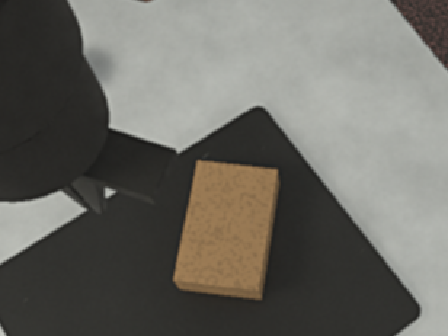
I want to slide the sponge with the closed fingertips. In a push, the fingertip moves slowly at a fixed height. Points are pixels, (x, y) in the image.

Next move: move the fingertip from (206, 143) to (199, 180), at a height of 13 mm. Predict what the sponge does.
It slides, and turns counterclockwise by about 5° (seen from above).

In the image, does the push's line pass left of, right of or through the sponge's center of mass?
Left of it

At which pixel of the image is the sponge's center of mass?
(229, 229)

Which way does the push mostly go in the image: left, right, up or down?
down
